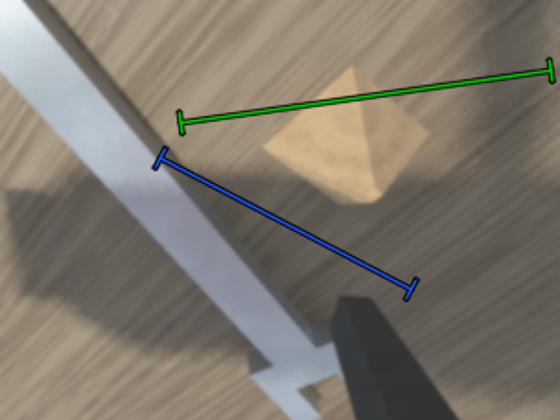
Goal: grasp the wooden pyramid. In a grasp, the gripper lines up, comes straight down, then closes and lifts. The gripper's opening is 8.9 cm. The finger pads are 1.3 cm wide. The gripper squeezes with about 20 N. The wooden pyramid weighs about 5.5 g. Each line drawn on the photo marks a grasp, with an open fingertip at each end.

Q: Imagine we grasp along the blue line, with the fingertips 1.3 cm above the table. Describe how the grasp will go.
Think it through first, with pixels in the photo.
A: Open fingertips: (160, 158) and (411, 289)
Way in: clear.
Between the pads: nothing. They close 0.9 cm to the side of it.
Answer: The fingers miss it, and close on air.
